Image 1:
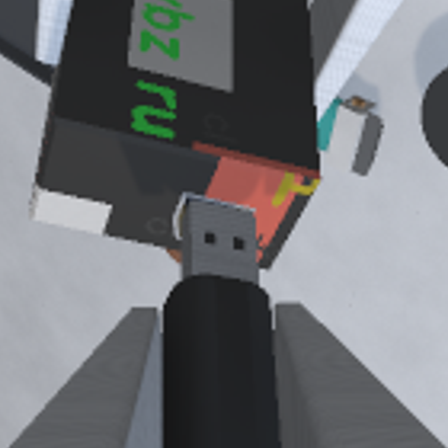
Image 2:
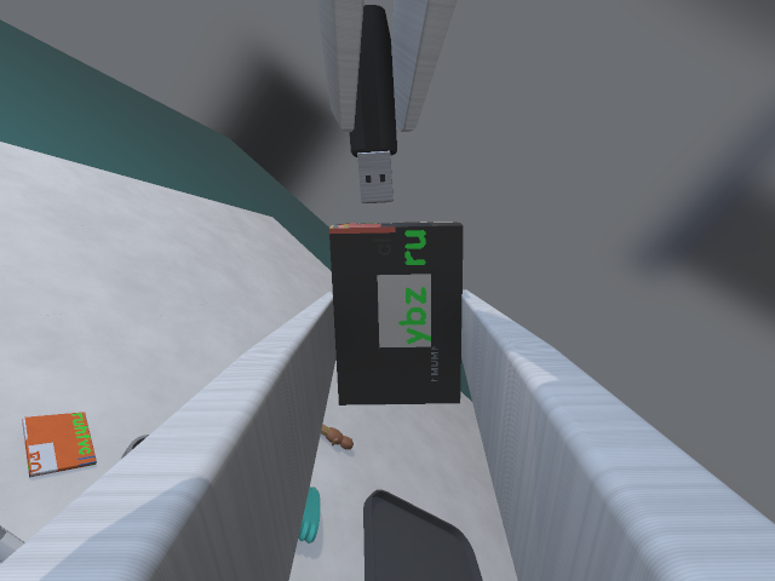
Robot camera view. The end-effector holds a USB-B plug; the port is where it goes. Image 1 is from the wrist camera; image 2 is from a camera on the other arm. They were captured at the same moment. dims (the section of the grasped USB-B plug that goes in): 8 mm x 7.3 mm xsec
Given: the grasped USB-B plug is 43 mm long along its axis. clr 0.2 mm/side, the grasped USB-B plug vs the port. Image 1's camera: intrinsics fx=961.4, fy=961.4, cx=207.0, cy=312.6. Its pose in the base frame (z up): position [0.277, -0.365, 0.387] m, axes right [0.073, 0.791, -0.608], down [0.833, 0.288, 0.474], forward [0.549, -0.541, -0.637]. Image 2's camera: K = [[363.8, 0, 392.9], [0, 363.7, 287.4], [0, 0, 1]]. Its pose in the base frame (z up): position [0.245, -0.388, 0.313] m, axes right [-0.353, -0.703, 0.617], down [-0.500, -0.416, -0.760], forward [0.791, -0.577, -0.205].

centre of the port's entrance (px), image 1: (209, 222)
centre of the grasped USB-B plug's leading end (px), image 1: (213, 223)
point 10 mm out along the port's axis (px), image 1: (208, 283)
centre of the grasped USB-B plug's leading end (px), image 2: (378, 202)
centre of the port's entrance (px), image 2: (375, 223)
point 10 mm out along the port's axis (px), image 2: (374, 186)
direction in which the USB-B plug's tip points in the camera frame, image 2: [0.06, 0.98, 0.20]
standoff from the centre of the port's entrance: 5.5 mm
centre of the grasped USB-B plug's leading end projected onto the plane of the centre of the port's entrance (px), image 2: (378, 224)
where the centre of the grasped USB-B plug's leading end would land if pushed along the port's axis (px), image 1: (214, 190)
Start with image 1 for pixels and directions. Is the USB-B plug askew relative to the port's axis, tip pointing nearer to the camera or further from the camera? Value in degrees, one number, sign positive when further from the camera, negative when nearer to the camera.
0
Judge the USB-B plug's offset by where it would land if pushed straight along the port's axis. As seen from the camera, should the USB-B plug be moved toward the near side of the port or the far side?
far
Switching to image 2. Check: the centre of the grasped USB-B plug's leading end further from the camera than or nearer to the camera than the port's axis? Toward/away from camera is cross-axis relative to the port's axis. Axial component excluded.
nearer
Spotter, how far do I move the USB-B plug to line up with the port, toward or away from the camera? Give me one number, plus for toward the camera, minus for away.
-5.9 mm
